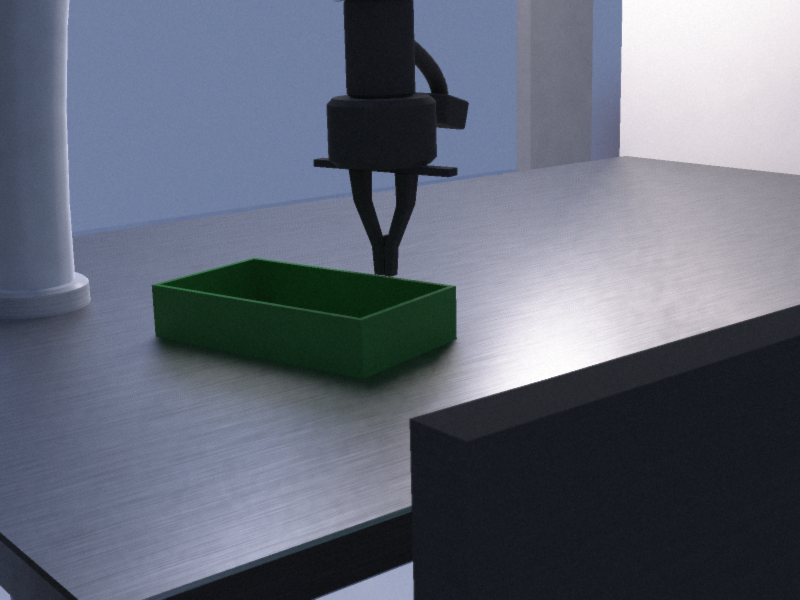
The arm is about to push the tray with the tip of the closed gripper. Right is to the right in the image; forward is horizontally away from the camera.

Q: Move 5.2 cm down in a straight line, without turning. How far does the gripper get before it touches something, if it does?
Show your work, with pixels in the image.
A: Path of the gripper's tip: [385, 274] to [387, 338]
Height above the table: 3.1 cm to -2.1 cm
After 3.3 cm, a finger hits the table at [391, 312].
Answer: About 3.3 cm
